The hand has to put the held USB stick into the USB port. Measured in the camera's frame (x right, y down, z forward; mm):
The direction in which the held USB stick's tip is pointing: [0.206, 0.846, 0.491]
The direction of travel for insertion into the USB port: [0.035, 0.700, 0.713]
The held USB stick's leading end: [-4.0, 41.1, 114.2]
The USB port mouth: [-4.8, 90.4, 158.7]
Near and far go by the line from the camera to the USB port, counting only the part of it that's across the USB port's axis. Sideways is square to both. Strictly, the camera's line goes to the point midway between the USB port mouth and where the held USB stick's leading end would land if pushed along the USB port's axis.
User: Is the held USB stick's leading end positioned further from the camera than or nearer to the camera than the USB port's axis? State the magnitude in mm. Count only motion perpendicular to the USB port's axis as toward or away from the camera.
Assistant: further, 3.3 mm
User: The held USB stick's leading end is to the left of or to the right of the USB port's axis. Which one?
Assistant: right
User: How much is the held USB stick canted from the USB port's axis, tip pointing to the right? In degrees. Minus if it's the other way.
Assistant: +7
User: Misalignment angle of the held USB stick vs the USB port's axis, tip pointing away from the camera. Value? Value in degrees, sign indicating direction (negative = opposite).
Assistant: -17
